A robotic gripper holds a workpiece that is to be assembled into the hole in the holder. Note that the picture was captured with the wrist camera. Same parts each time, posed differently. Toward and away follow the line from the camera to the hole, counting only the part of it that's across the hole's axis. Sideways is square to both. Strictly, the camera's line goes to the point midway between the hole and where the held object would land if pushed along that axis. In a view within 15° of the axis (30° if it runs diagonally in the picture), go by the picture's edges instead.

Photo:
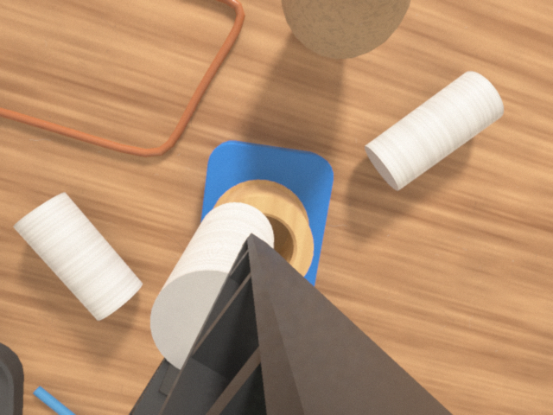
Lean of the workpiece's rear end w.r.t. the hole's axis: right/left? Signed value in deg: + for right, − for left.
-3
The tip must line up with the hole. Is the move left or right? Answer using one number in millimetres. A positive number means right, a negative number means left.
+9.4
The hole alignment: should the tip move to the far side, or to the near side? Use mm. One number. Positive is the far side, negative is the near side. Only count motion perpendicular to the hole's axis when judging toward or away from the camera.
+9.9

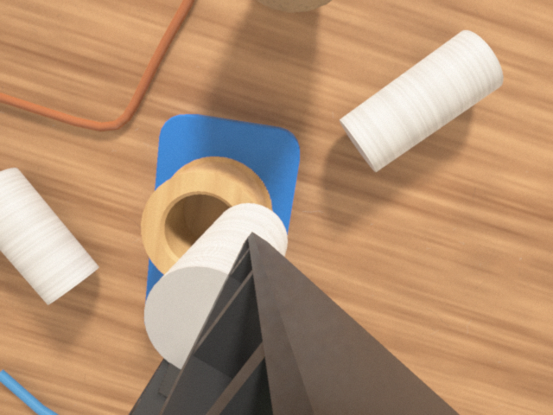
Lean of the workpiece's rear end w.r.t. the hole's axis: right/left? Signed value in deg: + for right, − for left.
-3
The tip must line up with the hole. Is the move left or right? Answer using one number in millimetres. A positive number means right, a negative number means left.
-16.5

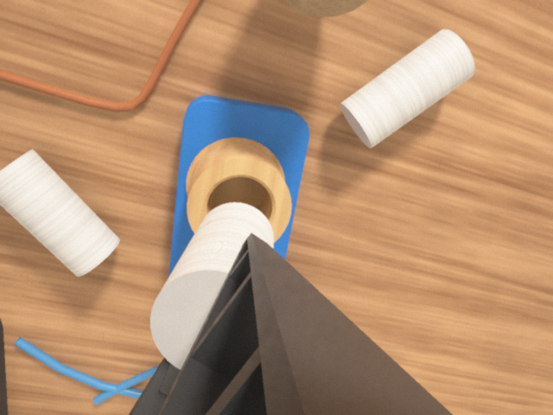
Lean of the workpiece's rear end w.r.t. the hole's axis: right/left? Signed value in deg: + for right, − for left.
-8
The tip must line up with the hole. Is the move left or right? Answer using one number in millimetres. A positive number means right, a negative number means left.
+3.3
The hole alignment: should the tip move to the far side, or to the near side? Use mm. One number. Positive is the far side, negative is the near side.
+0.4

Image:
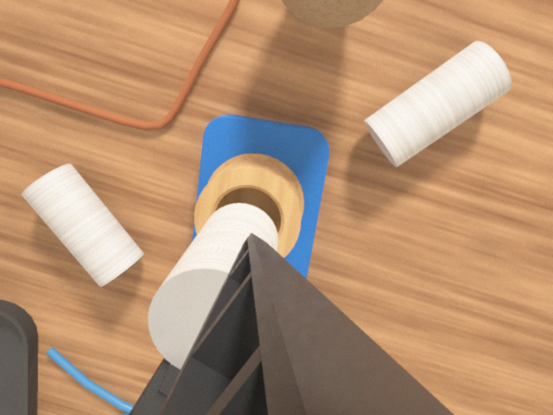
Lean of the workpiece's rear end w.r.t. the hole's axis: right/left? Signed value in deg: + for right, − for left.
0
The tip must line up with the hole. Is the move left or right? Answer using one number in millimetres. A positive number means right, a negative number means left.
-0.1
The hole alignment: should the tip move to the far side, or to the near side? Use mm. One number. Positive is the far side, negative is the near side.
0.0

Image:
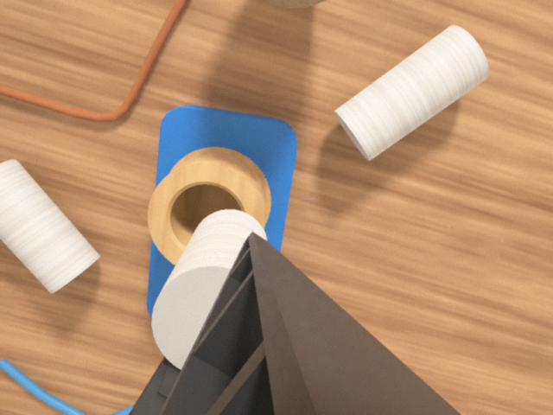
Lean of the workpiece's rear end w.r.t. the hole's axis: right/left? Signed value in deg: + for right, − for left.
+1
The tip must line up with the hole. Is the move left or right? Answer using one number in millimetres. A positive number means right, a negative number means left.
-11.6
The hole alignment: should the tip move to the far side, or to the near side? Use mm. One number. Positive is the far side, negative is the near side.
-2.1
